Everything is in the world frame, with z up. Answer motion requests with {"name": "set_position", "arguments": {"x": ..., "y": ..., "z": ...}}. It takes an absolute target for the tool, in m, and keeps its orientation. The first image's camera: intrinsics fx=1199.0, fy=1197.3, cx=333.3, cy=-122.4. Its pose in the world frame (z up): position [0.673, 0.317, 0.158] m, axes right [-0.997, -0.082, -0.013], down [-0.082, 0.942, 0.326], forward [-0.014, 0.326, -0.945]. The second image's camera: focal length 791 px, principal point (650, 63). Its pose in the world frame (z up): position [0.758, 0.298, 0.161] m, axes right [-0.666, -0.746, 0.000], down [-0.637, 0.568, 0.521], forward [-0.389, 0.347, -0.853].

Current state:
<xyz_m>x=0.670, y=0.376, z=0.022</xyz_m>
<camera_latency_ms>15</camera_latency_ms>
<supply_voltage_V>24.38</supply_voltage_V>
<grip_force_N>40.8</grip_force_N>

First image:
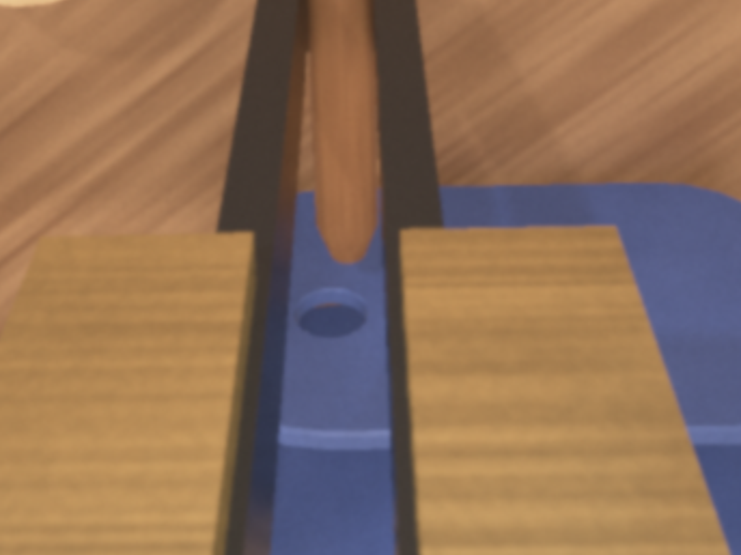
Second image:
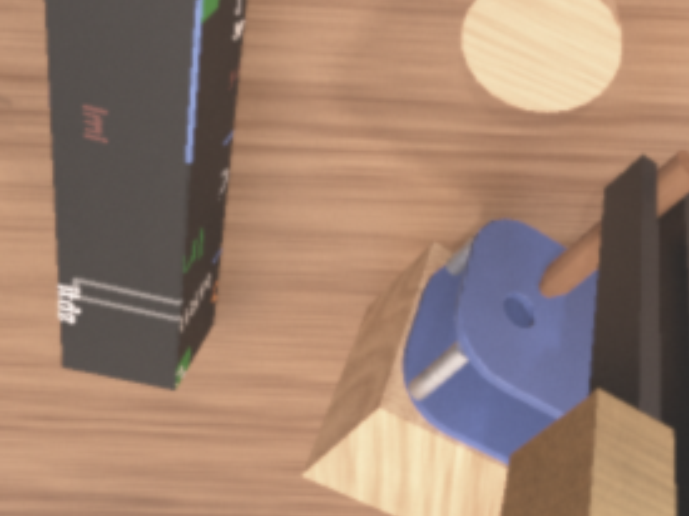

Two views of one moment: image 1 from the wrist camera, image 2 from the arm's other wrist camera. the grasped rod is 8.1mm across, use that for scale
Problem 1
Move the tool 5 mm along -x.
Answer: {"name": "set_position", "arguments": {"x": 0.665, "y": 0.376, "z": 0.022}}
